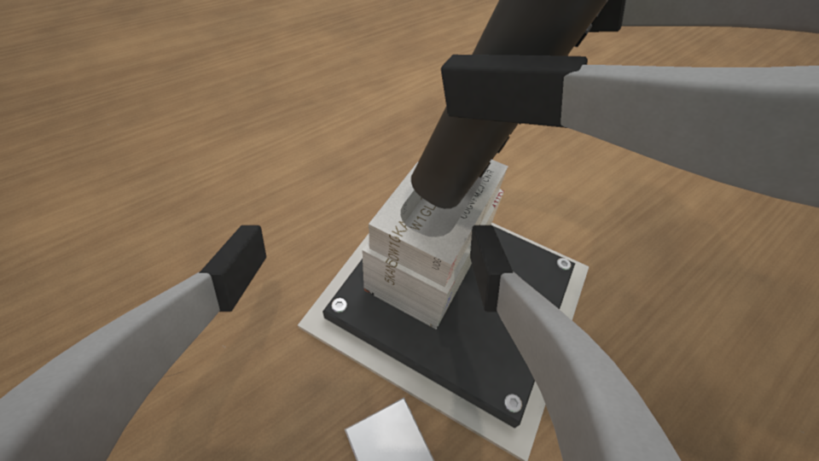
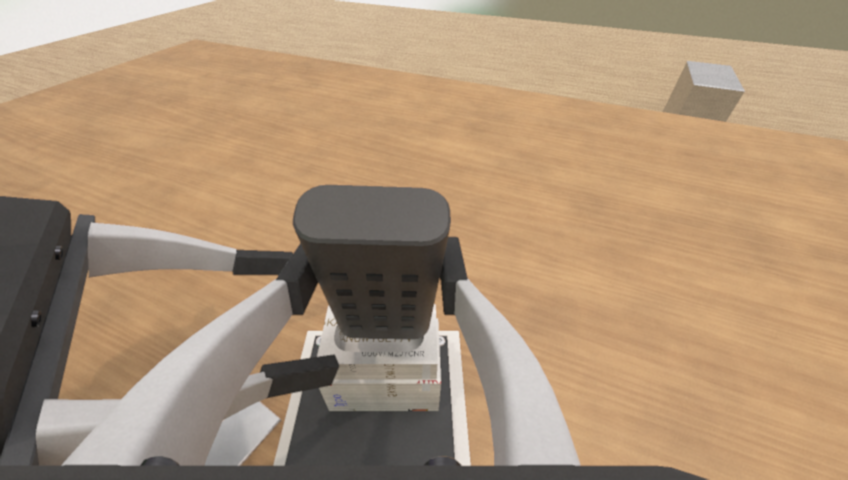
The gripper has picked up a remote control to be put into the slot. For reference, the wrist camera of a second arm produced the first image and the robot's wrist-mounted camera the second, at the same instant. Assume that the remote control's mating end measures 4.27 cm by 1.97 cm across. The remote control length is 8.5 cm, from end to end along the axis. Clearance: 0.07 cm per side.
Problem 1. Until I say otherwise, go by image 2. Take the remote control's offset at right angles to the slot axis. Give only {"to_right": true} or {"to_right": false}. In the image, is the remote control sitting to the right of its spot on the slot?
{"to_right": true}

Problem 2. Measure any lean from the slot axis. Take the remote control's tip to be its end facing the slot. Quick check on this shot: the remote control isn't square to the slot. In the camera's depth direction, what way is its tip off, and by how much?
Away from the camera, 14°

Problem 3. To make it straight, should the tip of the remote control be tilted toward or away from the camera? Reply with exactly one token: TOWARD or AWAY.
TOWARD

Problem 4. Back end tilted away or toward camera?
toward
